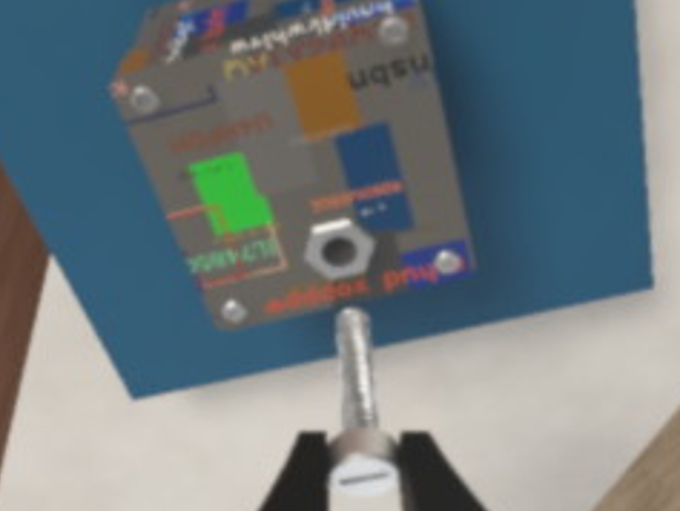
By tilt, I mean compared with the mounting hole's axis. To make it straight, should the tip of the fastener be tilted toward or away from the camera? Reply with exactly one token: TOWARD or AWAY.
AWAY
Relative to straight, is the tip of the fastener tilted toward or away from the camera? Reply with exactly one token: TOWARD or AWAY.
TOWARD
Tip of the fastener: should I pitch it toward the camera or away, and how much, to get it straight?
Away, 7°
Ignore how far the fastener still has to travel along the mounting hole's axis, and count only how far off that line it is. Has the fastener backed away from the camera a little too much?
Yes
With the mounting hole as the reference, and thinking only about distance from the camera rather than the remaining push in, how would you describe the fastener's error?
Further from the camera than the target
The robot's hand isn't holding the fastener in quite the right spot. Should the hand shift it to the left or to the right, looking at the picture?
It should shift it to the left.
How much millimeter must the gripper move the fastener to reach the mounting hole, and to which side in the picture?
1.6 mm to the left
